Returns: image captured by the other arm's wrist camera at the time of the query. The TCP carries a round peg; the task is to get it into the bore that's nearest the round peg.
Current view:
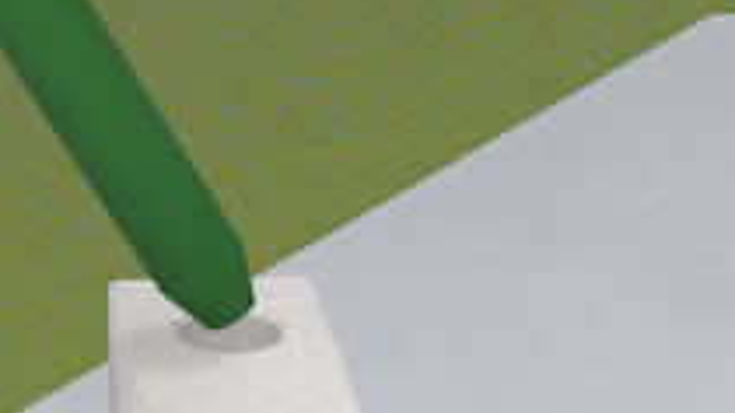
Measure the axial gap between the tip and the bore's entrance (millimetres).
1.7 mm
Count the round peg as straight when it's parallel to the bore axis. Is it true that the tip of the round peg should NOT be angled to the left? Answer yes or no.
no
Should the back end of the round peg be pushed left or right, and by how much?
Right, 32°
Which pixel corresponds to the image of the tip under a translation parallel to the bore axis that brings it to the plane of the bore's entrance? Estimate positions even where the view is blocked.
(230, 335)
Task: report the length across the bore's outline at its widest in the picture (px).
103 px
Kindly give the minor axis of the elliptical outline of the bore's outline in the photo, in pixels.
43 px
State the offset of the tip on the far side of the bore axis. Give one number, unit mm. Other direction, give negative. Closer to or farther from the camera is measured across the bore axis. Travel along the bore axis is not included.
-1.3
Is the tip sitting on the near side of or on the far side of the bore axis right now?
Near side
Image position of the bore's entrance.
(229, 328)
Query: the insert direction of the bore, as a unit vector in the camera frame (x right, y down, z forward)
[0.01, 0.93, 0.36]
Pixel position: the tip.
(231, 313)
